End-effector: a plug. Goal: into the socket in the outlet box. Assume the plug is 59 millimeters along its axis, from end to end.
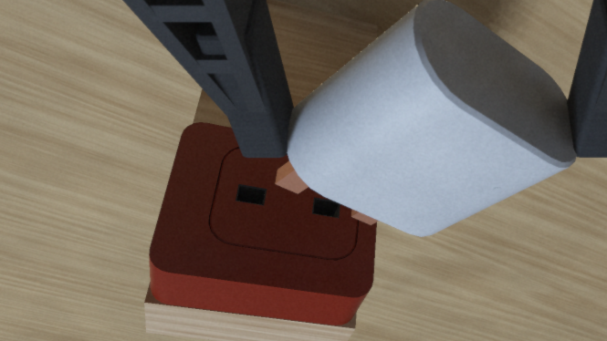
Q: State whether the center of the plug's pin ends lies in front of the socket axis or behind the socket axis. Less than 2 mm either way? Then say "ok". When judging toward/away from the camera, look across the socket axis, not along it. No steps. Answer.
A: In front
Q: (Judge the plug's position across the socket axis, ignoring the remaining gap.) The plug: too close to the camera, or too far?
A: Too close
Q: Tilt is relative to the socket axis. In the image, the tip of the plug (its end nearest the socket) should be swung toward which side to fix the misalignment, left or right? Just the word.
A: right
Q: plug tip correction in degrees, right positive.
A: 24
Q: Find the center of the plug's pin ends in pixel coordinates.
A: (325, 199)
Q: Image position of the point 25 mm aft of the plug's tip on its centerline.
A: (390, 157)
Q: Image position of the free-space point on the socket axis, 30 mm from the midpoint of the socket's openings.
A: (306, 143)
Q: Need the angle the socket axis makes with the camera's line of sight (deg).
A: 31
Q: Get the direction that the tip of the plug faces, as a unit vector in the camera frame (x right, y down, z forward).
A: [-0.68, 0.40, 0.62]
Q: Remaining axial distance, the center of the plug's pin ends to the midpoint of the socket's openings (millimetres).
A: 30.8 mm
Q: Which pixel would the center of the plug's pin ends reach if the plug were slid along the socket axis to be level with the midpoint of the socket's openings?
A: (304, 254)
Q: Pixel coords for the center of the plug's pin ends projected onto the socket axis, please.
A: (307, 141)
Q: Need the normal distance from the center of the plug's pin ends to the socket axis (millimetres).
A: 17.4
